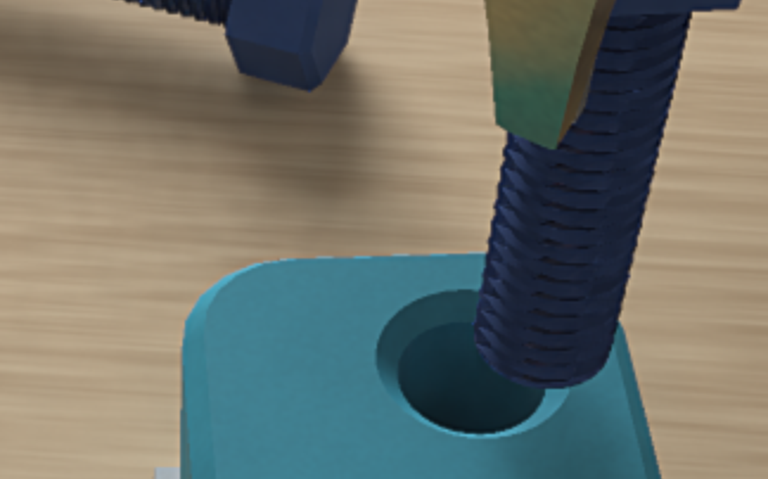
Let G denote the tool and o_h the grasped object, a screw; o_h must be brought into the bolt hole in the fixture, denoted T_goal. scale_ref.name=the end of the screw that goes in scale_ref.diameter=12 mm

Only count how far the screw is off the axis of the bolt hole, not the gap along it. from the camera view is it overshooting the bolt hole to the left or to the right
to the right
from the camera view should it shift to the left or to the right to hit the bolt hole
to the left
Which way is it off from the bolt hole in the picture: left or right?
Right
